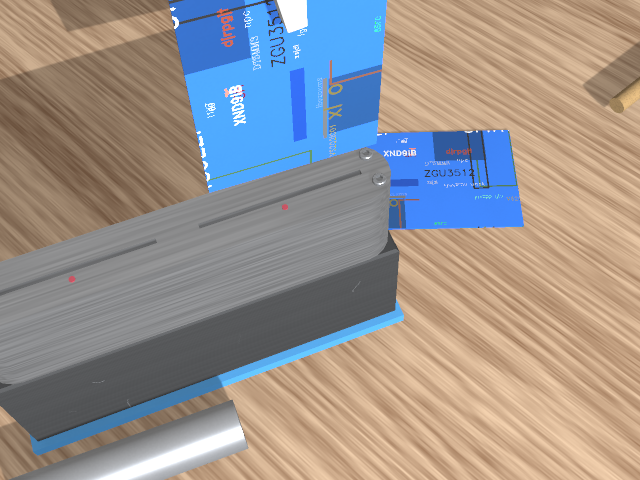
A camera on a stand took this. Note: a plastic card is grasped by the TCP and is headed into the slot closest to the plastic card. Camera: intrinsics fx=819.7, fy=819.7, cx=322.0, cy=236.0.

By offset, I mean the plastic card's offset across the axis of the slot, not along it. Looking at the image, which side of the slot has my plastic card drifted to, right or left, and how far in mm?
Right, 5 mm

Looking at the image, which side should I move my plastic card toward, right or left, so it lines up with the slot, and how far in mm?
Left, 5 mm

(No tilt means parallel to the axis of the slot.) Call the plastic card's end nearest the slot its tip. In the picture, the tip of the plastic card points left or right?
left

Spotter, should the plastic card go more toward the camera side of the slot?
Yes

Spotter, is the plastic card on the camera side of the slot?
No
